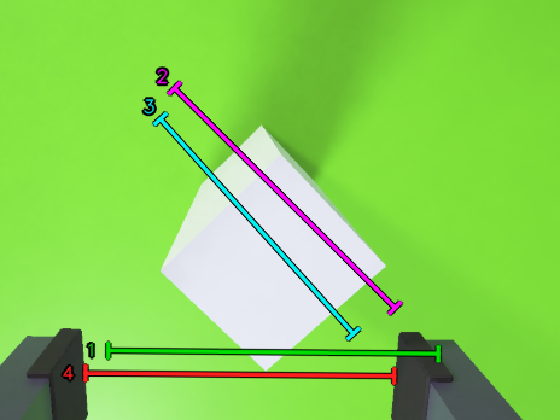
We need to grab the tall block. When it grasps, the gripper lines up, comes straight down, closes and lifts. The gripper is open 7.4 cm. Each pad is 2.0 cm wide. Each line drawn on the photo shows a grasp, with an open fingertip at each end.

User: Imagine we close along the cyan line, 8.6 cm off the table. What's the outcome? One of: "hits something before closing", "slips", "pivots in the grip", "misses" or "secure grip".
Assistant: secure grip
